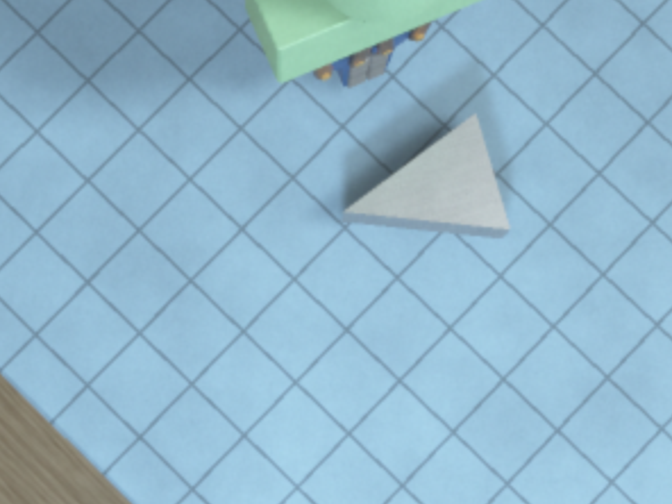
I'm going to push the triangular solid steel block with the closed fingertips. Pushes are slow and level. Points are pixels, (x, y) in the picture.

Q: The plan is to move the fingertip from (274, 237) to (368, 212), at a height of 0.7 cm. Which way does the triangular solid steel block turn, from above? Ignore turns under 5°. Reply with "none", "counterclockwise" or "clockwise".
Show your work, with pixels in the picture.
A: In the picture, it goes mostly right.
The center of mass is at (440, 190).
The push's line passes through the center of mass.
Pushing right, through the center of mass, slides it with almost no turn.
Answer: none
